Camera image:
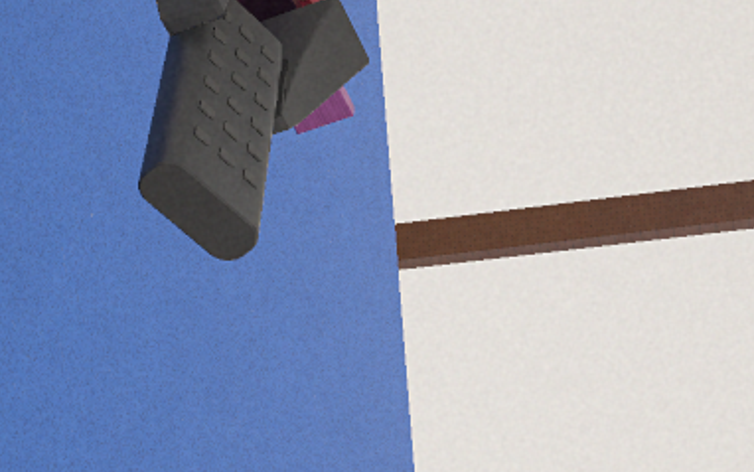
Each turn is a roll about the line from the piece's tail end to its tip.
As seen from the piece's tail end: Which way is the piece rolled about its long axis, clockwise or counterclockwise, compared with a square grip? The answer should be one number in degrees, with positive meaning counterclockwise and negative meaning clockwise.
-19.8

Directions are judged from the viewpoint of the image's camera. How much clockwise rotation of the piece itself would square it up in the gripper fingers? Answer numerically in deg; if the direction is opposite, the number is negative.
19.8

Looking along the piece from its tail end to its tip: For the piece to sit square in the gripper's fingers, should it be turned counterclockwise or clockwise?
counterclockwise

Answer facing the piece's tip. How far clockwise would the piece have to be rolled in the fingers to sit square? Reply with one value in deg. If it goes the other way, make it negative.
19.8
